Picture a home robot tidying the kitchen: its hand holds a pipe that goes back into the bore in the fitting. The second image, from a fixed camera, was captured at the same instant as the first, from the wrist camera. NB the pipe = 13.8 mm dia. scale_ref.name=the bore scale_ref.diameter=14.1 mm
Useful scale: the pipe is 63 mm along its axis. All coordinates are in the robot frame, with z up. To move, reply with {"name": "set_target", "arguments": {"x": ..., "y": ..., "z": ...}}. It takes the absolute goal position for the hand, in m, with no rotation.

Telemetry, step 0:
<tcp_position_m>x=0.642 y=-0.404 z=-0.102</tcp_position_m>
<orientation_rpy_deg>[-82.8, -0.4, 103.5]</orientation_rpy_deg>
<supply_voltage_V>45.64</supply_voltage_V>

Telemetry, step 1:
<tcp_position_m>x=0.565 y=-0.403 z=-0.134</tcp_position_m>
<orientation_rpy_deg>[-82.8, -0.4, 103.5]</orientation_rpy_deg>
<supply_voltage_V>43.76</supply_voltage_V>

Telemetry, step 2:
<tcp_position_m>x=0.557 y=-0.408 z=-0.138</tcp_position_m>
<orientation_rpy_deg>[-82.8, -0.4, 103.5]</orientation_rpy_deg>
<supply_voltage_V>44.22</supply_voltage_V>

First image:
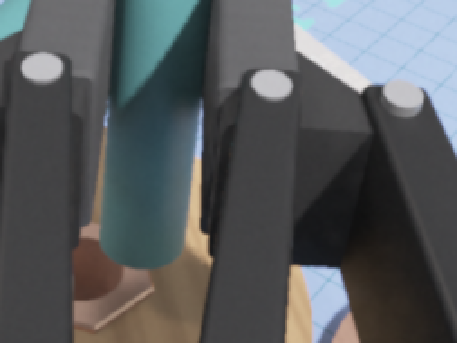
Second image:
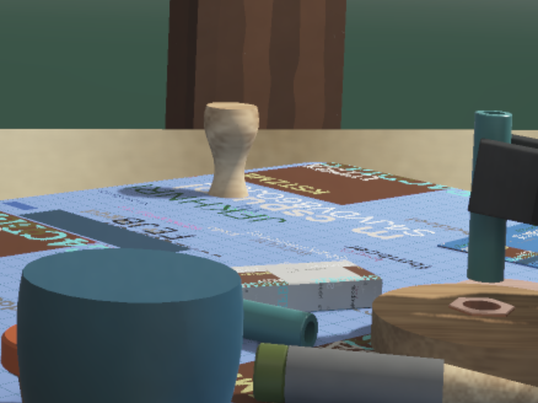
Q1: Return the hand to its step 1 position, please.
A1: {"name": "set_target", "arguments": {"x": 0.565, "y": -0.403, "z": -0.134}}
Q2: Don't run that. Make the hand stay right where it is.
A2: {"name": "set_target", "arguments": {"x": 0.557, "y": -0.408, "z": -0.138}}
